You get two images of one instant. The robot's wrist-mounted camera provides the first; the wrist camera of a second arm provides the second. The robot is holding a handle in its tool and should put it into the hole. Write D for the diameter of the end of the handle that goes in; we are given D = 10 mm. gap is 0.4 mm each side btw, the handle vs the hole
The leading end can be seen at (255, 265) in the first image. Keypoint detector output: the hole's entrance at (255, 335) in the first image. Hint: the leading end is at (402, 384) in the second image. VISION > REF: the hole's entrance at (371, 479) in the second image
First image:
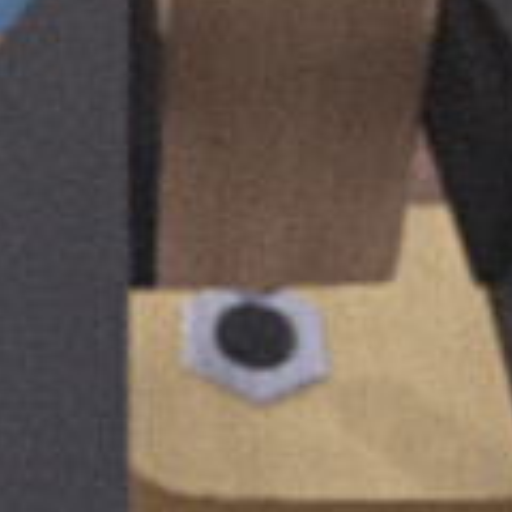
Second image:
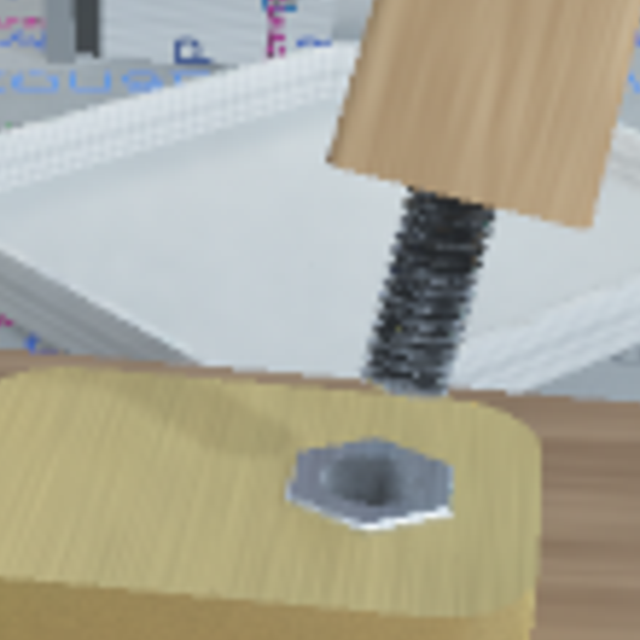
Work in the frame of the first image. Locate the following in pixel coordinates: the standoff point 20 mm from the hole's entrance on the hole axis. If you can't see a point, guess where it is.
(291, 236)
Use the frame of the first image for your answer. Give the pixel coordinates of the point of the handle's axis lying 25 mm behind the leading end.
(267, 164)
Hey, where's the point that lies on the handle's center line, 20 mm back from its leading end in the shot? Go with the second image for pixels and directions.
(453, 194)
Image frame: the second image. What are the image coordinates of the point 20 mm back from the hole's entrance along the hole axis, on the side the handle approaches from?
(384, 308)
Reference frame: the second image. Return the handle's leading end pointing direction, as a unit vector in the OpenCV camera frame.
[-0.22, 0.88, 0.41]
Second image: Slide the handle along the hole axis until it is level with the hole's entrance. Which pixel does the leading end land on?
(393, 488)
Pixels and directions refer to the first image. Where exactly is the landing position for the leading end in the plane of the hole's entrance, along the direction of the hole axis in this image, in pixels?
(234, 324)
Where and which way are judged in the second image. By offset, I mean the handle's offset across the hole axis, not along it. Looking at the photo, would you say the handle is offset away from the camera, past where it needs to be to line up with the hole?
No
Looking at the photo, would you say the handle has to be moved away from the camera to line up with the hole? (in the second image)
Yes
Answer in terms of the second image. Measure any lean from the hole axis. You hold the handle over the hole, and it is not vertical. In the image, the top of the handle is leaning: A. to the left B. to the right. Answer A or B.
B
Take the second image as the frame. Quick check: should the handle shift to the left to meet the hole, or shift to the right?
It should shift to the left.
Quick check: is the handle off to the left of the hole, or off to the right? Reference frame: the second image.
It's off to the right.
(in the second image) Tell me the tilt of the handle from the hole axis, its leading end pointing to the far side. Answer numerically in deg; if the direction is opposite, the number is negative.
-12
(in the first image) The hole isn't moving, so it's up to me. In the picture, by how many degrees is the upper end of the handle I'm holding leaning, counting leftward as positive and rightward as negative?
5°
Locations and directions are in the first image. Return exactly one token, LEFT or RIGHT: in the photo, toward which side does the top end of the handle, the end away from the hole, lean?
LEFT
